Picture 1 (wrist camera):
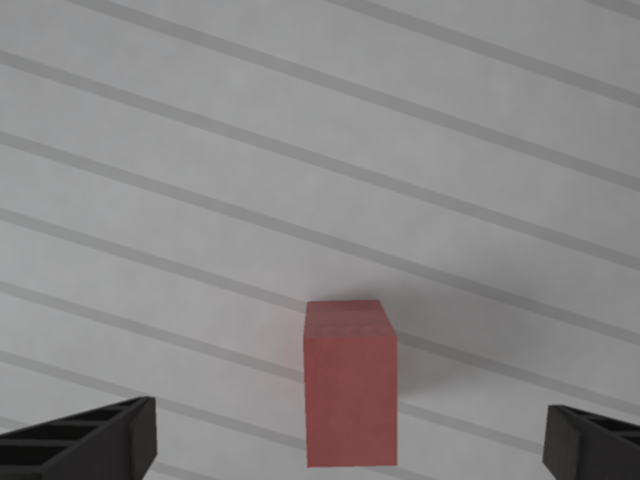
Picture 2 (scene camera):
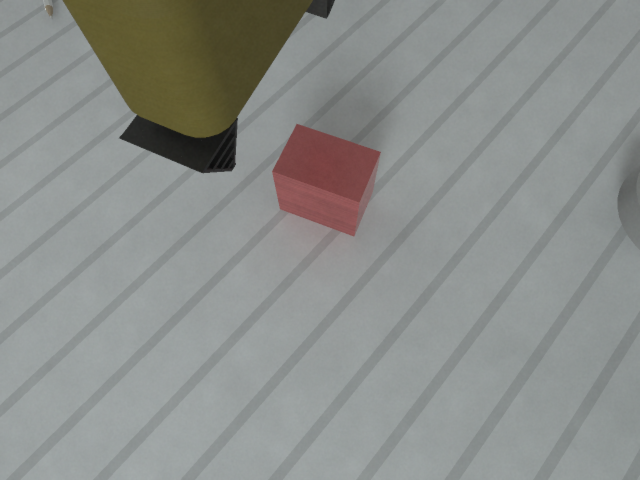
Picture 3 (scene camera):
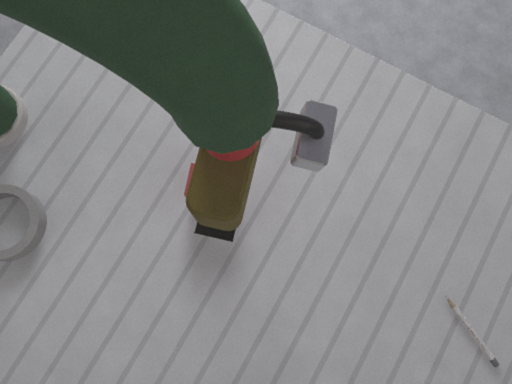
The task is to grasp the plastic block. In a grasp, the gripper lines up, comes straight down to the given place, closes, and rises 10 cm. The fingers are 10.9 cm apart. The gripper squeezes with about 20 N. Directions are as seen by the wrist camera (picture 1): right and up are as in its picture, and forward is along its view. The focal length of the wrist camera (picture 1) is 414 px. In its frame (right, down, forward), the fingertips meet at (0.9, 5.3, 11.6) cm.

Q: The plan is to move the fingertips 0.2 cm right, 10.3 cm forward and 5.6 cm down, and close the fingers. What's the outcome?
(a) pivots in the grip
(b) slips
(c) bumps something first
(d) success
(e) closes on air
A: d

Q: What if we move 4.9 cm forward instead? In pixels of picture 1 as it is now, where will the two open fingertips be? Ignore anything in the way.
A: (205, 370) and (477, 375)

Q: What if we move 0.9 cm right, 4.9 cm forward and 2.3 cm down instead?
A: (229, 428) and (501, 434)

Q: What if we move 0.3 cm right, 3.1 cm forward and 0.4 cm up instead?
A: (199, 375) and (505, 382)

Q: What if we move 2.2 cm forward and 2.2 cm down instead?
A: (184, 459) and (509, 466)

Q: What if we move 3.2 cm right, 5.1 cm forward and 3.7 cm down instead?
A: (285, 461) and (554, 466)

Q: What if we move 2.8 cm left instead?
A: (58, 425) and (446, 433)

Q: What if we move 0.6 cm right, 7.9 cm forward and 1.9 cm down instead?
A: (235, 392) and (466, 396)

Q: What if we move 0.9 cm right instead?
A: (190, 425) and (577, 433)
